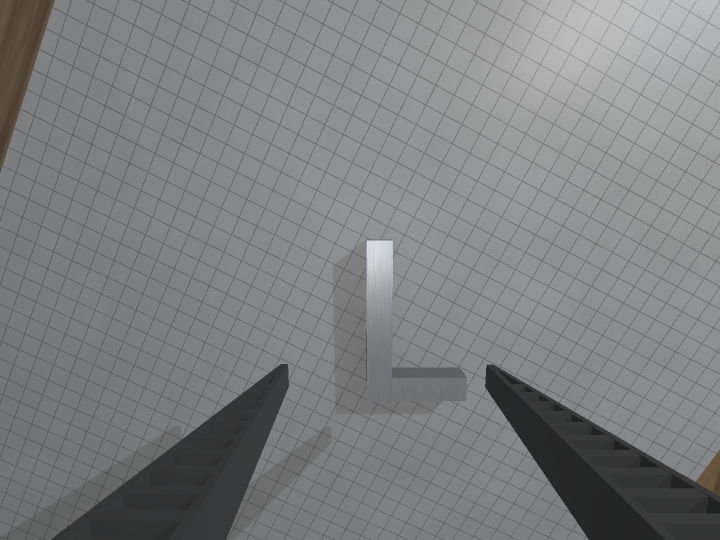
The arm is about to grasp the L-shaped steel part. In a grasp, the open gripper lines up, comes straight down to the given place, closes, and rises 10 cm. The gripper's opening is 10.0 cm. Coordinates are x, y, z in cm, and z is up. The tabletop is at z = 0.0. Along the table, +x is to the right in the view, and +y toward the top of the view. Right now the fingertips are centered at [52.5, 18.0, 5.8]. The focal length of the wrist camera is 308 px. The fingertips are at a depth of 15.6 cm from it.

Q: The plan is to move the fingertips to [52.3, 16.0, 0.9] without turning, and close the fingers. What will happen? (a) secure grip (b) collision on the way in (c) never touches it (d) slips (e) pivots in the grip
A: b

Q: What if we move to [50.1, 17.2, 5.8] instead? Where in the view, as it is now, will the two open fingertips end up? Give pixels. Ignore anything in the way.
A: [242, 388] and [437, 389]
